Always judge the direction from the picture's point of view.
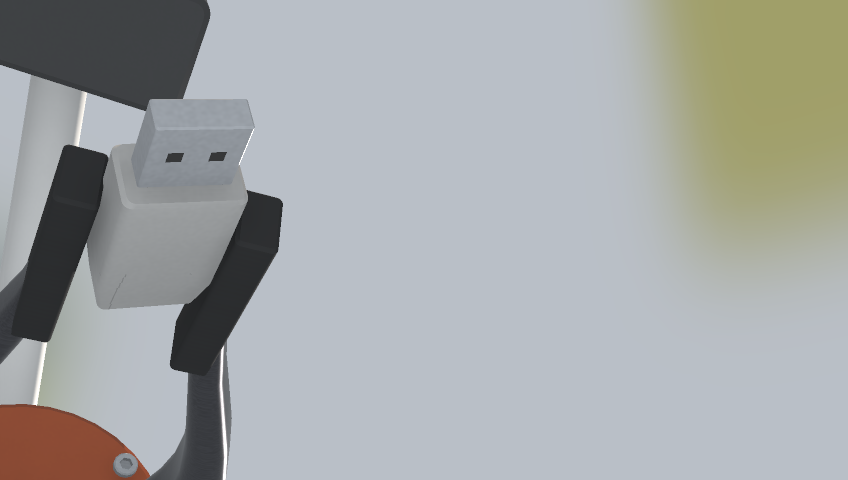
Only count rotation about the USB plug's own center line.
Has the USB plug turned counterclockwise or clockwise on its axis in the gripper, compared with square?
Counterclockwise
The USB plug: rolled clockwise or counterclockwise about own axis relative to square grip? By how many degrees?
Counterclockwise, 18 deg
